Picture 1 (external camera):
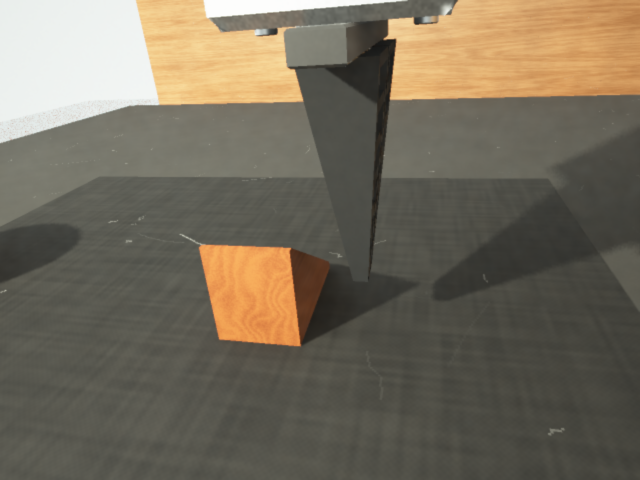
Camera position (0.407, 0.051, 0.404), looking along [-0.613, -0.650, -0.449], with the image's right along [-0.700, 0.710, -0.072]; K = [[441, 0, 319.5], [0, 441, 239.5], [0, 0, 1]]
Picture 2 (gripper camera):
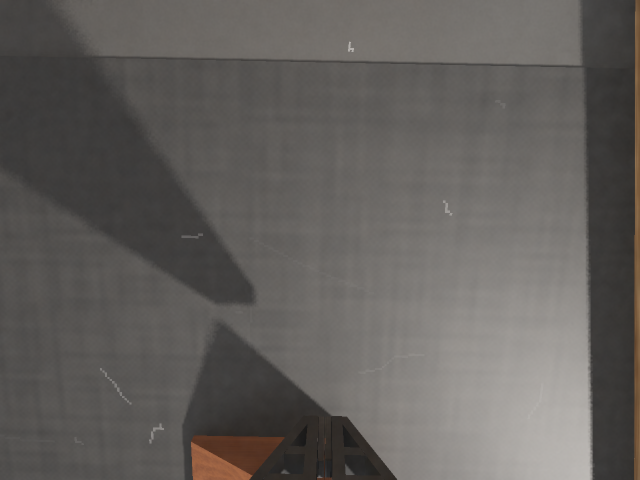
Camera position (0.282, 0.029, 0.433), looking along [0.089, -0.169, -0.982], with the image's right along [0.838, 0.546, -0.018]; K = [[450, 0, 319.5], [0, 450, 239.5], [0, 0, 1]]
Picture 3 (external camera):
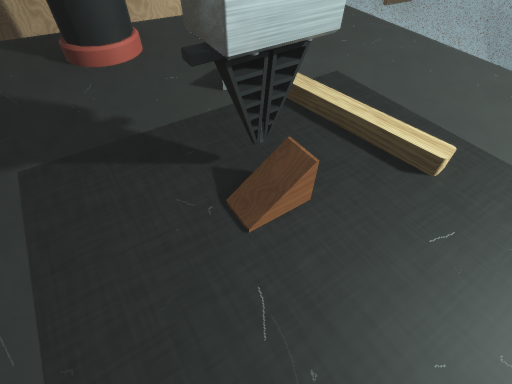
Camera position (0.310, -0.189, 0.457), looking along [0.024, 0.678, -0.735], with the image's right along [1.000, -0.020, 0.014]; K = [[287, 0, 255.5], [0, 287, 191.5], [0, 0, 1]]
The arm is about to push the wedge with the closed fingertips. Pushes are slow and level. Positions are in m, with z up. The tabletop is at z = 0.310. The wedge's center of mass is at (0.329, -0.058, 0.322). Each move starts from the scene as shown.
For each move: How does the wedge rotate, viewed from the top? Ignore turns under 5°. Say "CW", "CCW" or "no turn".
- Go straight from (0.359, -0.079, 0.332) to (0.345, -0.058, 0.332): CCW
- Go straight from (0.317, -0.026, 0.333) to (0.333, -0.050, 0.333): CW
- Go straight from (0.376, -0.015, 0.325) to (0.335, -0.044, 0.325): CCW
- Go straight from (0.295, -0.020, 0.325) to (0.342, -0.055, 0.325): CW
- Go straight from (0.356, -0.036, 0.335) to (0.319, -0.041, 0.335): CCW
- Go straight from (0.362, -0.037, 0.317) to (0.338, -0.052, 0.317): no turn
